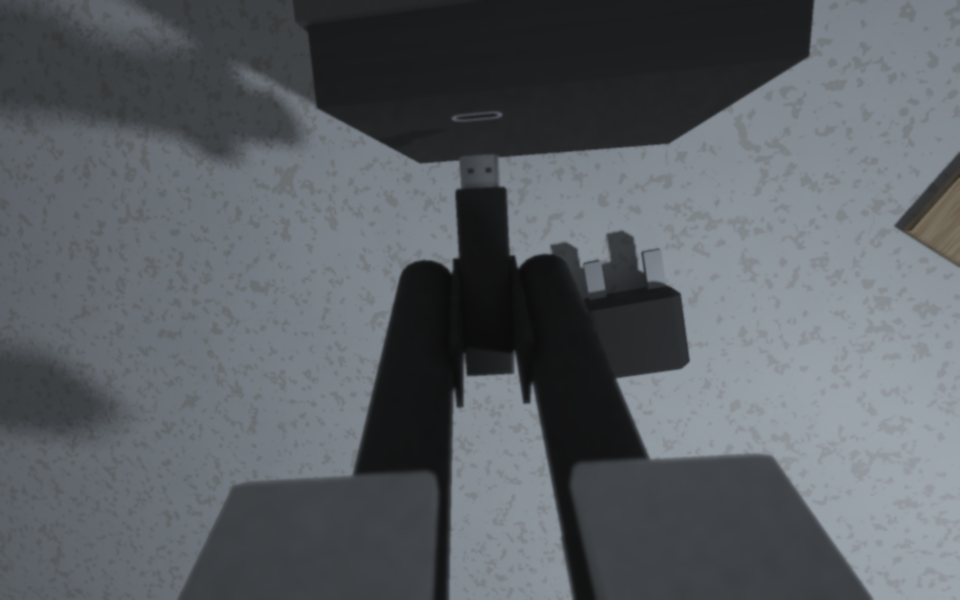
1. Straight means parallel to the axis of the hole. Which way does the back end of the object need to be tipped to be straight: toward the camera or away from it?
The back end needs to be tipped away from the camera.
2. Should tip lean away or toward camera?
toward
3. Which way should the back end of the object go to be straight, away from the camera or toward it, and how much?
Away from the camera, 6 degrees.
